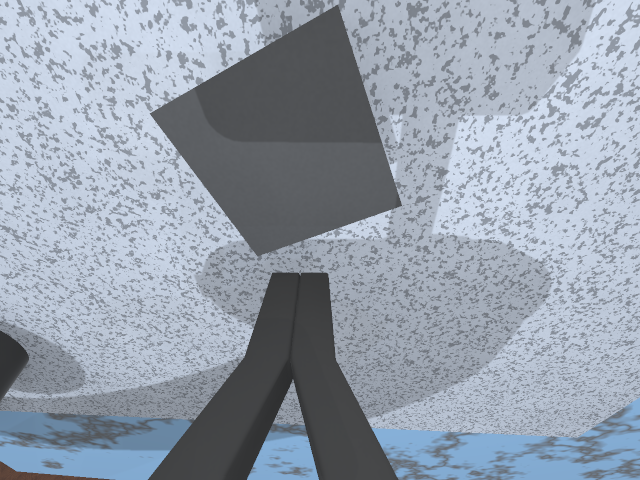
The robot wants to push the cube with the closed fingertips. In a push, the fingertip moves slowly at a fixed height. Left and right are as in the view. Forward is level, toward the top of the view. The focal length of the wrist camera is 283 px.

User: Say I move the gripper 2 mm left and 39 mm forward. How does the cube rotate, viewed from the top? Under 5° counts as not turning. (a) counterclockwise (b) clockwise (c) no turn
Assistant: b

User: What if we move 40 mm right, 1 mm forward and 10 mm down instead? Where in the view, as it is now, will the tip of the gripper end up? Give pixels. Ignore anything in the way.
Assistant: (411, 265)

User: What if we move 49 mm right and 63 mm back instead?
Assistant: (410, 381)
